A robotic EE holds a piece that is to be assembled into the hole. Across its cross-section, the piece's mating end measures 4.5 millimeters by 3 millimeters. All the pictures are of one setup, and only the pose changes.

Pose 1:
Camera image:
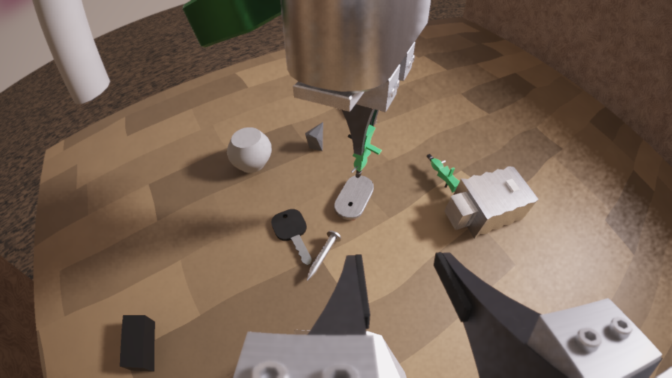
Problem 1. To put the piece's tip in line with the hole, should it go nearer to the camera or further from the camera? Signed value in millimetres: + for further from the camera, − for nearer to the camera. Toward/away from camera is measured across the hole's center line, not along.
0.0

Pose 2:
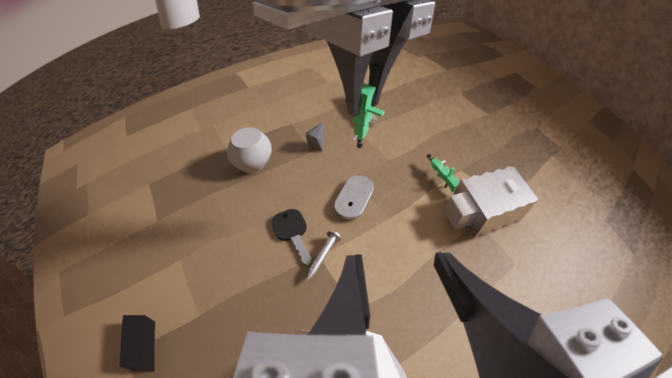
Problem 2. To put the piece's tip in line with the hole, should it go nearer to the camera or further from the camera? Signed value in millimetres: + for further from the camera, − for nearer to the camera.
0.5

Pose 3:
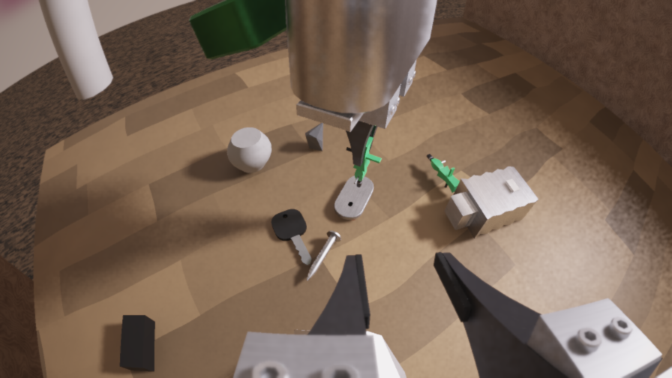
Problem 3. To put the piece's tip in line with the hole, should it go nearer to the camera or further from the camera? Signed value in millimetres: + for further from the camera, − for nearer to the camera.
1.2
